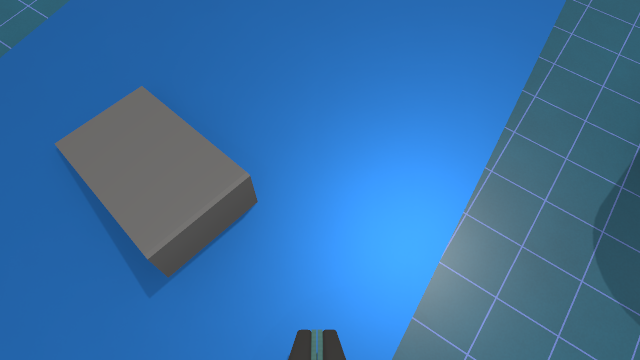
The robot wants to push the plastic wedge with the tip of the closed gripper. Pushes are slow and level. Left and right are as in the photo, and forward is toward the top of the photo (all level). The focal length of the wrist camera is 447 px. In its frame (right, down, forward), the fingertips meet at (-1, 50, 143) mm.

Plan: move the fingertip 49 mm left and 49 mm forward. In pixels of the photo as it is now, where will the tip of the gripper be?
(184, 197)

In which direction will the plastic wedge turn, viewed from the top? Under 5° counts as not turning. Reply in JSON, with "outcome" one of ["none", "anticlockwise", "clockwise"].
{"outcome": "none"}
